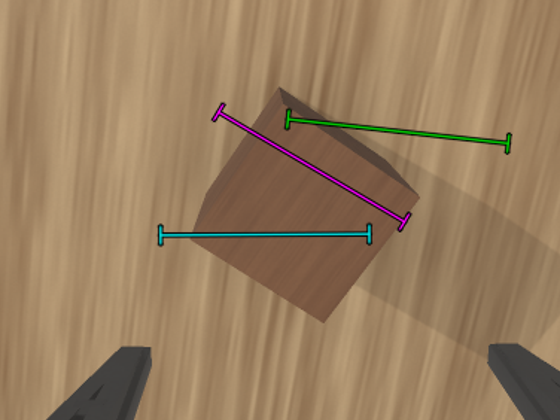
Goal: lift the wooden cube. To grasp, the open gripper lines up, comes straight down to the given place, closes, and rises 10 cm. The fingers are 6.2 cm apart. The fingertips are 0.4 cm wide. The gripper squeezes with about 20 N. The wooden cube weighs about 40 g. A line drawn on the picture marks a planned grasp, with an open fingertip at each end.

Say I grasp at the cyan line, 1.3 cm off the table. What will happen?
It slips out as the fingers close.
